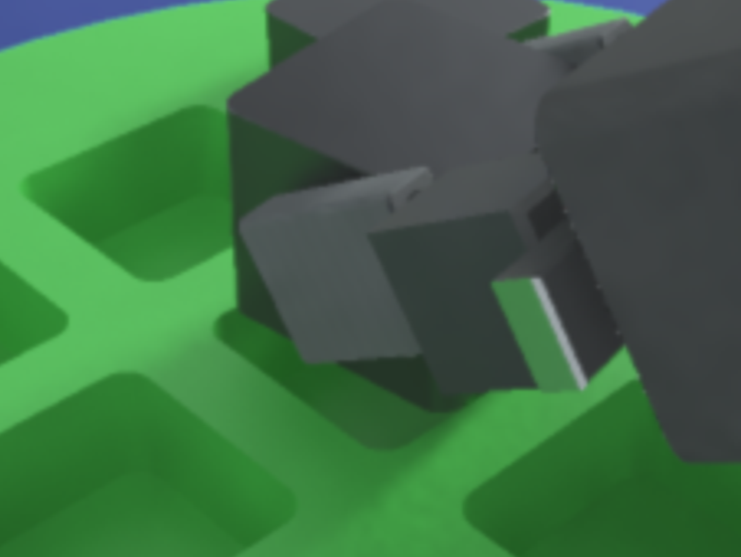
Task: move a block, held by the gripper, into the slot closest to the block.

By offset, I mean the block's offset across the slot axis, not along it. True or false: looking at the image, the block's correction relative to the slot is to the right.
False

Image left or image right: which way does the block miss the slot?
Image right

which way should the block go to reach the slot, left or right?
left

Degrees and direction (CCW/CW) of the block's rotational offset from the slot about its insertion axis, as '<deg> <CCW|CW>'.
10 CCW

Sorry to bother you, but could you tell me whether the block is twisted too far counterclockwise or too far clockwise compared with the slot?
Counterclockwise

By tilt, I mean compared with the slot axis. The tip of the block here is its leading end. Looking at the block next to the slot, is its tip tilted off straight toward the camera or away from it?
Its tip is tilted off away from the camera.

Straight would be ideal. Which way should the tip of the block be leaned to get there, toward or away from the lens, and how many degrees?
Toward the lens, 2°

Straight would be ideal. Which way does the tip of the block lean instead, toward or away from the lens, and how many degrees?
Away from the lens, 2°

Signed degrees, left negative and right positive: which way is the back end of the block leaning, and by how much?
+2°

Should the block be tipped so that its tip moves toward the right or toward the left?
Its tip should move toward the right.
